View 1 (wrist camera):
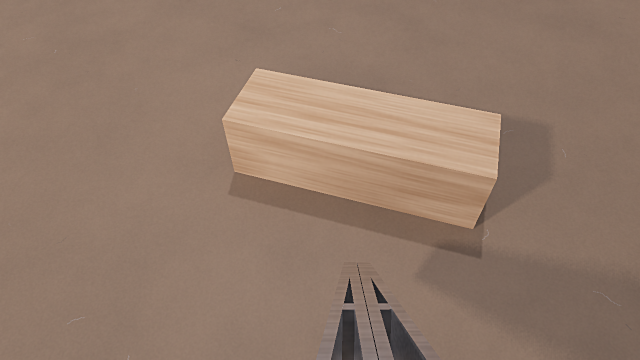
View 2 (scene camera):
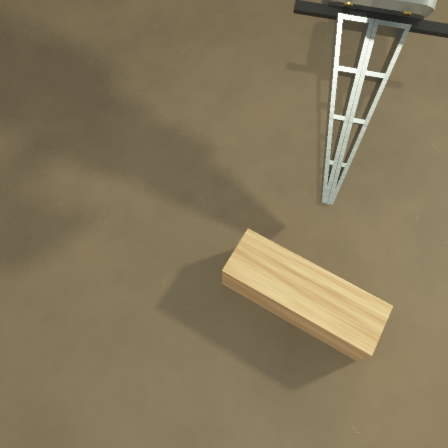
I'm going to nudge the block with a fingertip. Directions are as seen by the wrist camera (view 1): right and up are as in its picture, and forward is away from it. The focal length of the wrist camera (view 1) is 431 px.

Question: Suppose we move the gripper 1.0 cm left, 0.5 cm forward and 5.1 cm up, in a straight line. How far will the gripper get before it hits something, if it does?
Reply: All the way
